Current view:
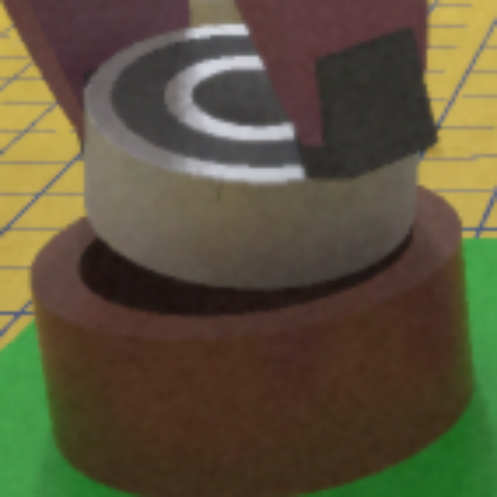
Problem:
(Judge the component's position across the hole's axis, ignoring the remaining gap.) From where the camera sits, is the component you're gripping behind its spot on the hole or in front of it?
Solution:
Behind

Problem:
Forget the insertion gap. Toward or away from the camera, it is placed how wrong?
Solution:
Too far away from the camera

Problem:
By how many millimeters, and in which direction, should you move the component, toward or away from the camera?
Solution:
3.8 mm toward the camera

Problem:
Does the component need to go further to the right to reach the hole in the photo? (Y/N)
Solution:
N

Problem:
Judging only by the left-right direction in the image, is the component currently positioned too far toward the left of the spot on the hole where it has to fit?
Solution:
No

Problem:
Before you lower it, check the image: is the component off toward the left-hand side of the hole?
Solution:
No

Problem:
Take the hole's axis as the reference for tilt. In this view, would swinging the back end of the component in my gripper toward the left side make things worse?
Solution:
No

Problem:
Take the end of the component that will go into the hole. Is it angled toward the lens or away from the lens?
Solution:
Away from the lens

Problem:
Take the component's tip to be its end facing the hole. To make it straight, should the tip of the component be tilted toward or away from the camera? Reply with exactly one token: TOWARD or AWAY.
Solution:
TOWARD

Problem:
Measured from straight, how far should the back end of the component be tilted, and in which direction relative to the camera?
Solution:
10°, away from the camera
